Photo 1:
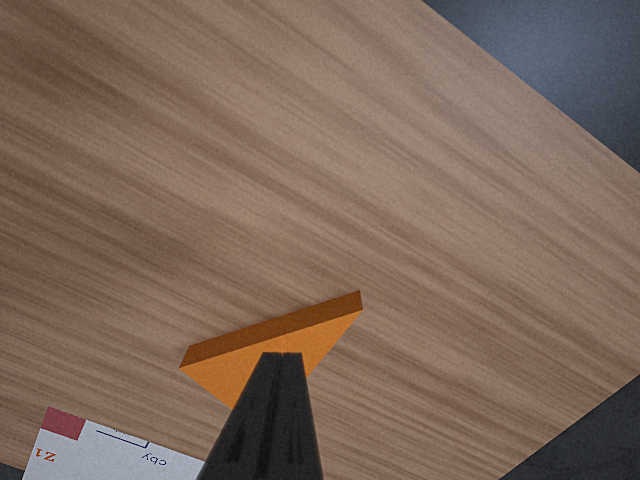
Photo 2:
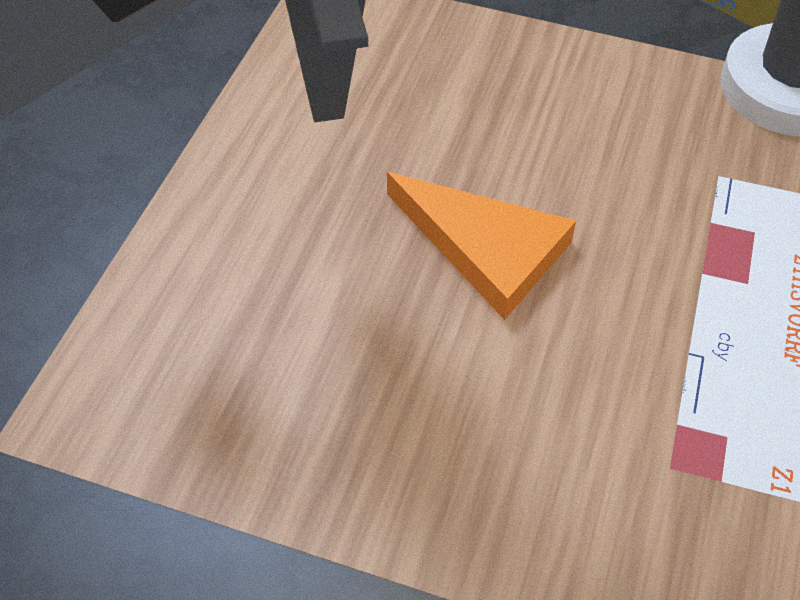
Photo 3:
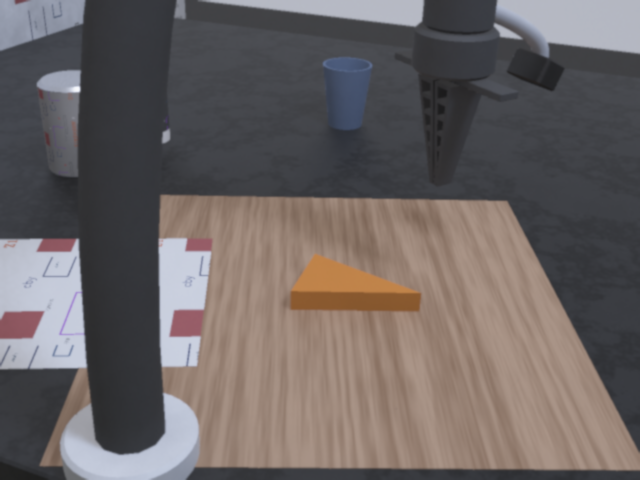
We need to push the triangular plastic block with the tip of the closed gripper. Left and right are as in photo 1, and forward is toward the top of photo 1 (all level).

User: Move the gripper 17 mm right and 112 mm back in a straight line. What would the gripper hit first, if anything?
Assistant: Nothing
